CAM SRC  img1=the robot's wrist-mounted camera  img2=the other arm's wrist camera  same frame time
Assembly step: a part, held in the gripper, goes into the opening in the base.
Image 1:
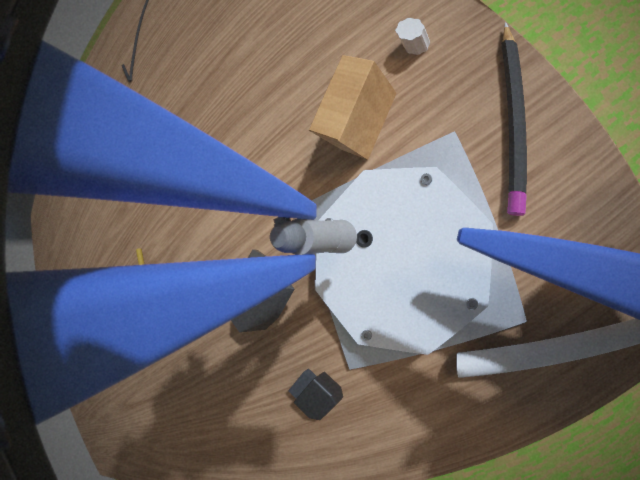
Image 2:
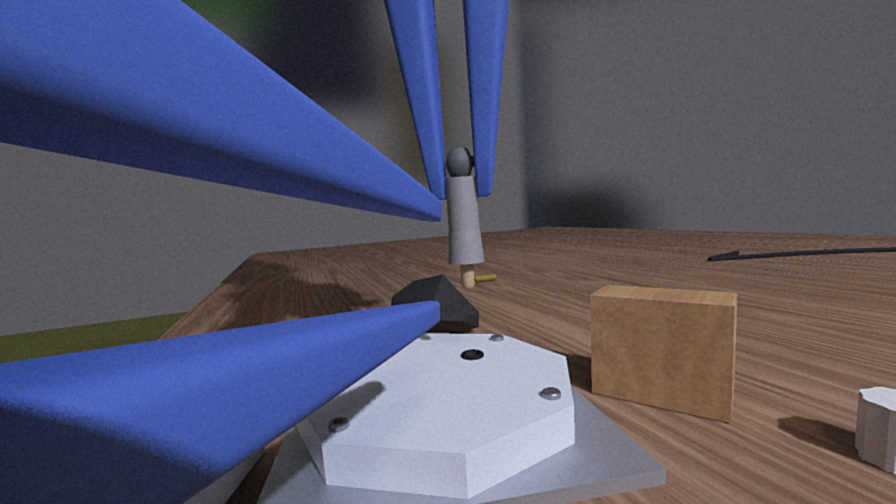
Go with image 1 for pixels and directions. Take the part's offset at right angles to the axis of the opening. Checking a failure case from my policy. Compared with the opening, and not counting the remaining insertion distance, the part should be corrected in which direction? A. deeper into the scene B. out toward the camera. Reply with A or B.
A

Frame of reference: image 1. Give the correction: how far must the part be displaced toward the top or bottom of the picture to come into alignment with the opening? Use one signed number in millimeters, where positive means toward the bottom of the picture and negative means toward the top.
+1 mm

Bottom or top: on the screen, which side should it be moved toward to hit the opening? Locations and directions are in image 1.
bottom

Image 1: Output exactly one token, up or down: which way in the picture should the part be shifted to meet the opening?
down
